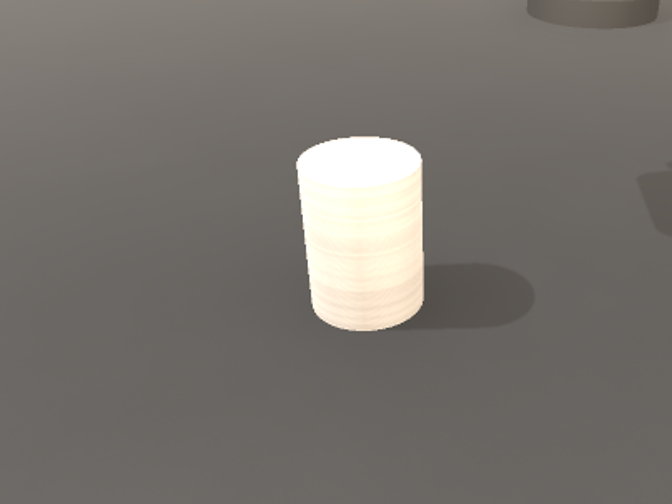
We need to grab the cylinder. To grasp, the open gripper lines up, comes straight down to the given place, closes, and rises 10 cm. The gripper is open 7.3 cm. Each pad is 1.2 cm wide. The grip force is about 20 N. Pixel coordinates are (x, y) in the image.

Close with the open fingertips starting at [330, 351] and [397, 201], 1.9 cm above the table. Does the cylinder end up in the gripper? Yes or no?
Yes
